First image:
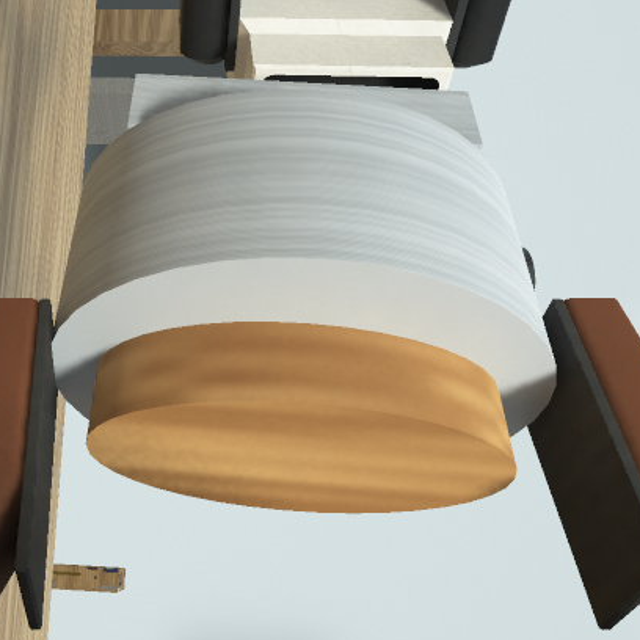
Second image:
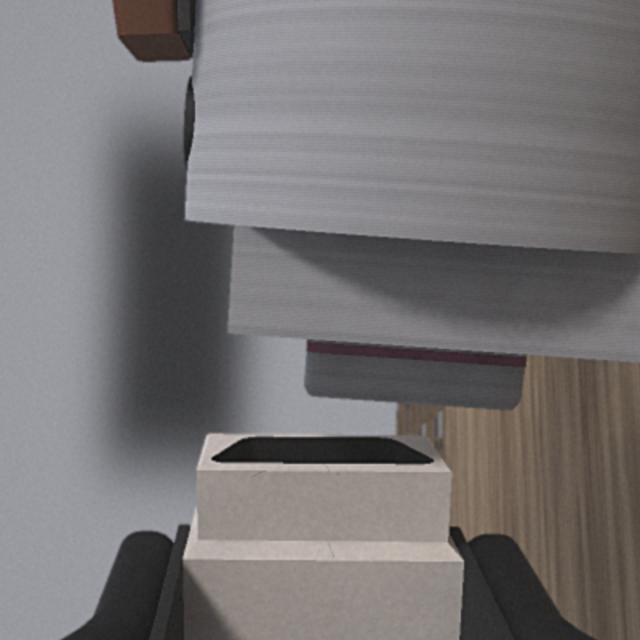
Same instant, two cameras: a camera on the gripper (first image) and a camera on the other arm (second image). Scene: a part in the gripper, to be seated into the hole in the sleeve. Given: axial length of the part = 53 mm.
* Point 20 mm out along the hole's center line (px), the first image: (366, 201)
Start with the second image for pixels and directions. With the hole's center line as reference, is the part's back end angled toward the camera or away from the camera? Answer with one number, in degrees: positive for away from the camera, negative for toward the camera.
0.6
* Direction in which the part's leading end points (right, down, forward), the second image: [-0.07, 0.98, 0.21]
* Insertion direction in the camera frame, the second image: [0.00, 0.98, 0.21]
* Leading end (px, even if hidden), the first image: (284, 129)
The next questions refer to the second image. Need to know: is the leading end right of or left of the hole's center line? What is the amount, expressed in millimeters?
9 mm right
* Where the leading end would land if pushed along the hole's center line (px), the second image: (402, 453)
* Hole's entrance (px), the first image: (344, 108)
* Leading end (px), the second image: (405, 394)
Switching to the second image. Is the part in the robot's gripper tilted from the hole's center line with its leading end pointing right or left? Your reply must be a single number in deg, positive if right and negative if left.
-3.7
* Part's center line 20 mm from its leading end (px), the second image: (425, 213)
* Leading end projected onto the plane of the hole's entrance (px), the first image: (280, 100)
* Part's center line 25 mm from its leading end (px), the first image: (289, 259)
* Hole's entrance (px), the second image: (320, 449)
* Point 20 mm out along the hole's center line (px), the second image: (323, 276)
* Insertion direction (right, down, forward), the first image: [0.03, -0.75, 0.67]
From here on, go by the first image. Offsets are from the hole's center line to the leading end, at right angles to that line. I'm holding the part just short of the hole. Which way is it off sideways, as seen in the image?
Left.
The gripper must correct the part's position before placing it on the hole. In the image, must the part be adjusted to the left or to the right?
To the right
